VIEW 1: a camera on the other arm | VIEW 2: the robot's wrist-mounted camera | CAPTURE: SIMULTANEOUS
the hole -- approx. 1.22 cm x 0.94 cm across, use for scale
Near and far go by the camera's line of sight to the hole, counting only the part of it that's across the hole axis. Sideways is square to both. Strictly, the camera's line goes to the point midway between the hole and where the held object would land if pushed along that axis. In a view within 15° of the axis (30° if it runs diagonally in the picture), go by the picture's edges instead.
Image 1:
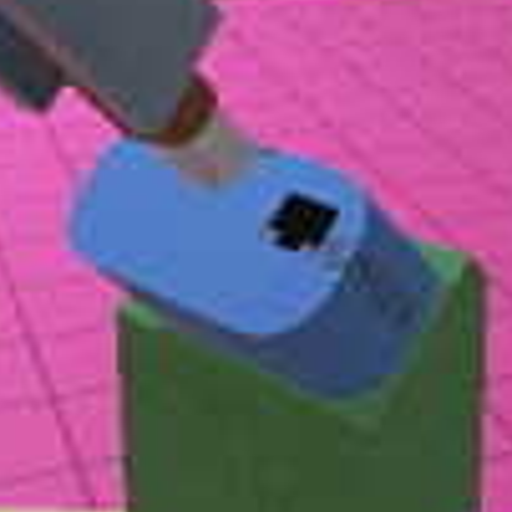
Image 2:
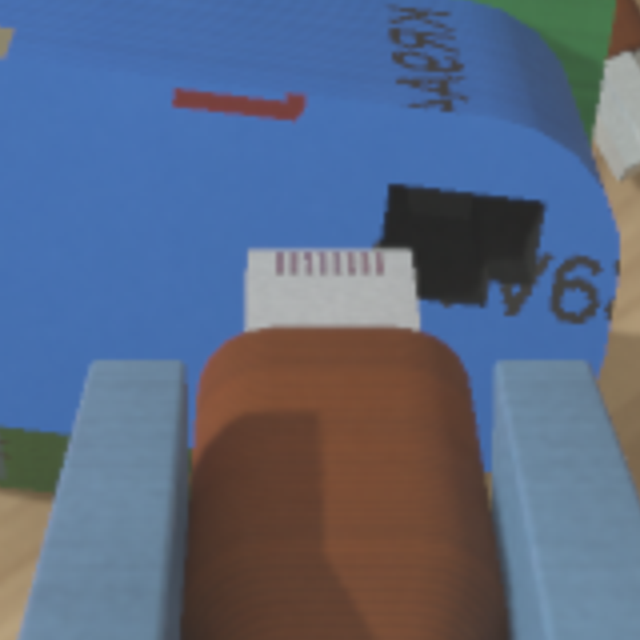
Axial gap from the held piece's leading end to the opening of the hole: 1.19 cm
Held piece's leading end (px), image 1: (222, 163)
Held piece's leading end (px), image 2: (328, 290)
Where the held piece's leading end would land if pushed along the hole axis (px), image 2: (325, 214)
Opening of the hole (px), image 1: (304, 218)

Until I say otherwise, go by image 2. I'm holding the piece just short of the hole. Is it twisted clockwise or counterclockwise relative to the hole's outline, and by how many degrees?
Counterclockwise, 7 degrees.

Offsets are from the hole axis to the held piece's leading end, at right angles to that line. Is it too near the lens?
Yes
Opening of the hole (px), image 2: (461, 235)
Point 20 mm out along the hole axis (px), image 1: (240, 155)
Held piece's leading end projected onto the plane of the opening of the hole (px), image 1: (260, 199)
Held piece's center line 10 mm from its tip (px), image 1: (188, 130)
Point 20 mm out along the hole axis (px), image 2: (485, 371)
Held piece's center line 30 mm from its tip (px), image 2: (340, 545)
